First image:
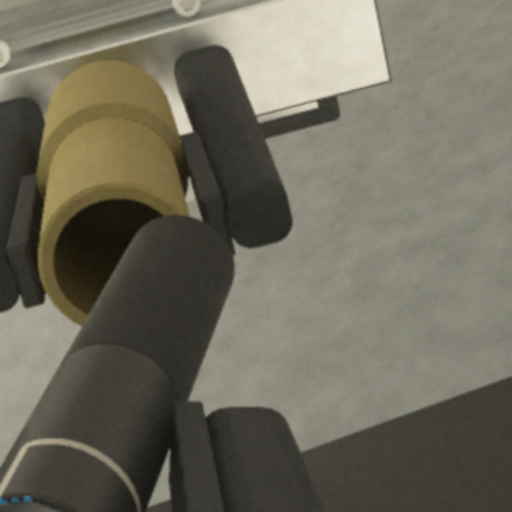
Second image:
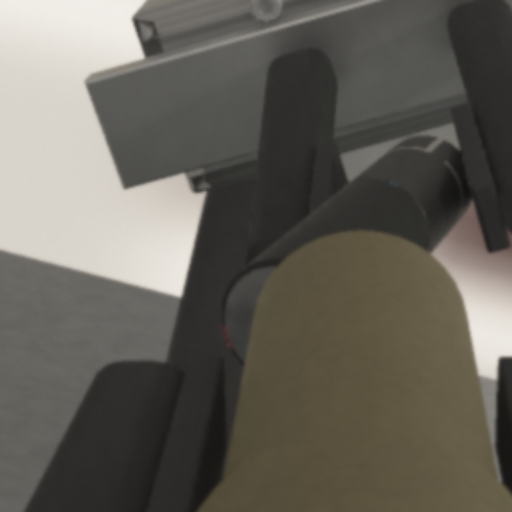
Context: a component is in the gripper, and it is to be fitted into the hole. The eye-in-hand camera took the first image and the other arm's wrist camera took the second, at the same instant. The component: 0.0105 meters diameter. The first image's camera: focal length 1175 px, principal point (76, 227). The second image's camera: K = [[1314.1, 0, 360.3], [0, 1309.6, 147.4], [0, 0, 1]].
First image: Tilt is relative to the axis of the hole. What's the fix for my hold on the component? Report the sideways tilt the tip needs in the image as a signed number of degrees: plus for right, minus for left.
-17°

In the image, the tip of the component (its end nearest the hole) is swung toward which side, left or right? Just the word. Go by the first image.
right

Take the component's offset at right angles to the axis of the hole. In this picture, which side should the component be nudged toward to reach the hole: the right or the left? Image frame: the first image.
It should be nudged toward the left.

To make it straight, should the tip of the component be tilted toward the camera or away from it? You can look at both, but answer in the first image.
The tip should be tilted 6° away from the camera.

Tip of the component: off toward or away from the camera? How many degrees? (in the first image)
Toward, 6°
